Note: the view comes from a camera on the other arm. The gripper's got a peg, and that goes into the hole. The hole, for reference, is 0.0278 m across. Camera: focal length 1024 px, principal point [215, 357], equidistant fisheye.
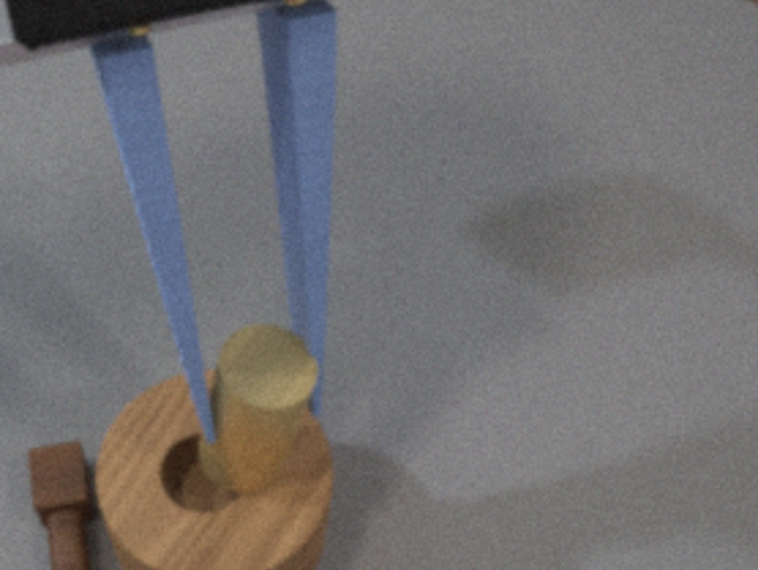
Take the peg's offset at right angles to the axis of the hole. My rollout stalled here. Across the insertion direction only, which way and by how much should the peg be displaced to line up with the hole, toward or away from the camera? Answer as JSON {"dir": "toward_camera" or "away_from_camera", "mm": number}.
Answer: {"dir": "toward_camera", "mm": 4.5}

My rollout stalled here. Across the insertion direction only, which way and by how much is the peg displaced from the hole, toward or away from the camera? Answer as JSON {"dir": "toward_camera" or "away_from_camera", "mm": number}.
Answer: {"dir": "away_from_camera", "mm": 4.5}

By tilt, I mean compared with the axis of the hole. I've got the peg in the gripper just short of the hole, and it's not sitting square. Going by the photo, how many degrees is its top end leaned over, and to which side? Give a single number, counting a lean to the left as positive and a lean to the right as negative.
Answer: -9°

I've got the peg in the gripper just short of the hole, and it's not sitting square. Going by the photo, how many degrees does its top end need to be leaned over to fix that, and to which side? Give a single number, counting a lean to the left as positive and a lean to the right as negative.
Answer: 9°

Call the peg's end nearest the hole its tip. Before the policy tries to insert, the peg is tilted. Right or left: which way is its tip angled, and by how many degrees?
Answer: Left, 9 degrees

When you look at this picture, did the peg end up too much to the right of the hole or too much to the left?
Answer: right

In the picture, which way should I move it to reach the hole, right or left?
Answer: left

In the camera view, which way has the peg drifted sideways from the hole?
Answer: To the right
